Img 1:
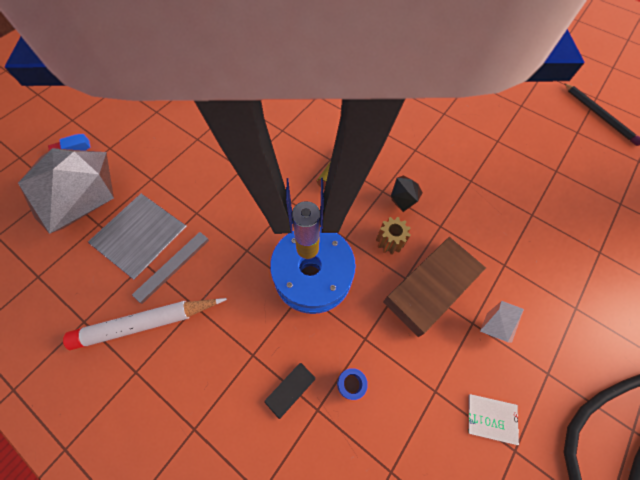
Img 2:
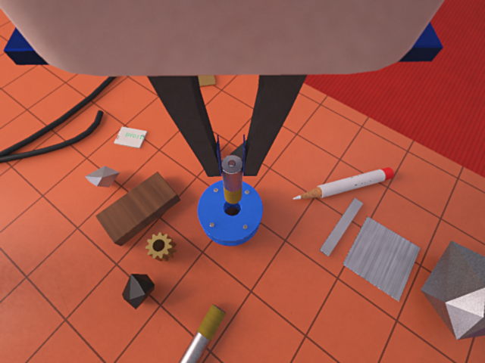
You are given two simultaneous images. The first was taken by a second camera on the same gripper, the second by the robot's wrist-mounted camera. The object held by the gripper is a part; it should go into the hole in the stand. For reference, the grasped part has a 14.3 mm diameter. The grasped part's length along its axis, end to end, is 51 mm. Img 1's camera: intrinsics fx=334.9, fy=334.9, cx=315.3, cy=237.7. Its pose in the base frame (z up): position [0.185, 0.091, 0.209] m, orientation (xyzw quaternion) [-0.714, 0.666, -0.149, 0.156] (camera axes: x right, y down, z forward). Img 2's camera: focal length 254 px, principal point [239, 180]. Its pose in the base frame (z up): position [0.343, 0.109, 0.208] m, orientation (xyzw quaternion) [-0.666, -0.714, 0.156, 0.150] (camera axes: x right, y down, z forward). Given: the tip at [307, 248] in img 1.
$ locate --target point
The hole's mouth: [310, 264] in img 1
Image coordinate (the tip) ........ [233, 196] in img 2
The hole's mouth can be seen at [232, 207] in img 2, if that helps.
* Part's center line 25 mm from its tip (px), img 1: [306, 233]
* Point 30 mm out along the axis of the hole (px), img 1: [309, 248]
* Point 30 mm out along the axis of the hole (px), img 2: [231, 195]
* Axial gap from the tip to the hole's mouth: 29.4 mm
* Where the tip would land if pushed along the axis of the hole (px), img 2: [233, 207]
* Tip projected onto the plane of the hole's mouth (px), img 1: [308, 264]

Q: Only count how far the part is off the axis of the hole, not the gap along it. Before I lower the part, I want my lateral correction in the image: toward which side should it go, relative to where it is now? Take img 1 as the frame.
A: The right.

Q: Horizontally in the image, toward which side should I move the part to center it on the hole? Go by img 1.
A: The right.

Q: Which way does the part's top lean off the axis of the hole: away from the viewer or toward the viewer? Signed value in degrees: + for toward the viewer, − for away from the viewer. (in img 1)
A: 3

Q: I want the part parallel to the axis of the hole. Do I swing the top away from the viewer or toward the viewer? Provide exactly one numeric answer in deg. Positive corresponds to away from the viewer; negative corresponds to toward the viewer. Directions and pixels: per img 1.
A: 3
